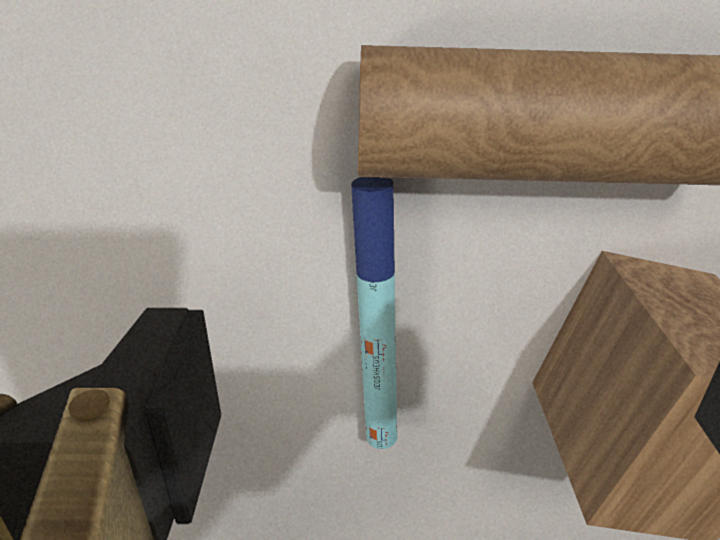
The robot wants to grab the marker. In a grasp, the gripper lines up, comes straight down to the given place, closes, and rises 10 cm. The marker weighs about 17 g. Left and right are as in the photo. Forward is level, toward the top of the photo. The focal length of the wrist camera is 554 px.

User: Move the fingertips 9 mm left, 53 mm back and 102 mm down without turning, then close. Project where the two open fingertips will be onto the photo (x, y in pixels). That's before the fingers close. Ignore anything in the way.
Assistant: [268, 288] and [496, 289]

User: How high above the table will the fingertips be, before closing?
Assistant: 31 mm

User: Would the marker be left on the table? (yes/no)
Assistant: yes
